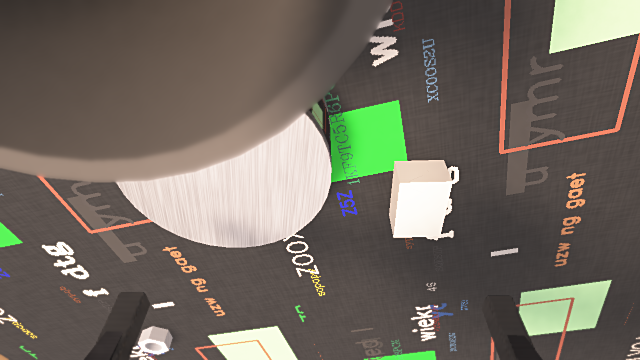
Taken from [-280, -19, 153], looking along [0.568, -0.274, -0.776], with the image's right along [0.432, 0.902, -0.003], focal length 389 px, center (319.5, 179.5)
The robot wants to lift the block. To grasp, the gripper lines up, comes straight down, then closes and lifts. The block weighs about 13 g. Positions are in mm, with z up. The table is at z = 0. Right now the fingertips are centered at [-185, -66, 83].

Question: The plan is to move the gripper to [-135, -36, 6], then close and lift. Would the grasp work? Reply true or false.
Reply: true

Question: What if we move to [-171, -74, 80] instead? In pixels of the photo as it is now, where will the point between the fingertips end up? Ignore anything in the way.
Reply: [313, 320]

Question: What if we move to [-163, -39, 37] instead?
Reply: [399, 215]

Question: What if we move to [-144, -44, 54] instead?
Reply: [408, 278]

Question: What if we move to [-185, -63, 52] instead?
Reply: [324, 226]
